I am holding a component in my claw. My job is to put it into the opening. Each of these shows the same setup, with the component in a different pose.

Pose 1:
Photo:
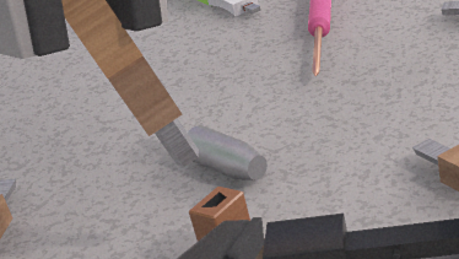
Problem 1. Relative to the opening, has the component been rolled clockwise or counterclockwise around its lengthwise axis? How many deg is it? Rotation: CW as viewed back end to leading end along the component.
clockwise, 34°
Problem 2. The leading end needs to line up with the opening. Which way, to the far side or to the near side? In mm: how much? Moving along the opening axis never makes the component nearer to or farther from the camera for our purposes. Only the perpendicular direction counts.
near side, 2.1 mm
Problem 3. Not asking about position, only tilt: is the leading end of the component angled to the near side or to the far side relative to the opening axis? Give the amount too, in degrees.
0°
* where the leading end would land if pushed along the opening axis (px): (201, 199)

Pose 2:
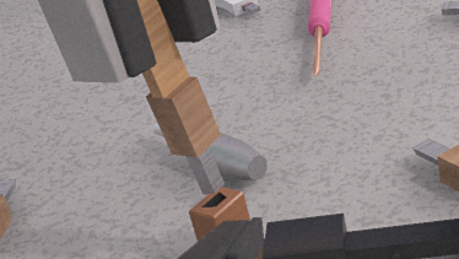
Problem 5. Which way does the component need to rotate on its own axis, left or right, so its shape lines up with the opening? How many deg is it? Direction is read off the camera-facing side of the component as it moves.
right, 1°
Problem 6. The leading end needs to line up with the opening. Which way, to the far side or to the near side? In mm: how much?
far side, 1.2 mm
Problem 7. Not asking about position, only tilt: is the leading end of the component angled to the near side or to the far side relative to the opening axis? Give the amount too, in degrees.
0°
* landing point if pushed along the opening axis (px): (219, 202)
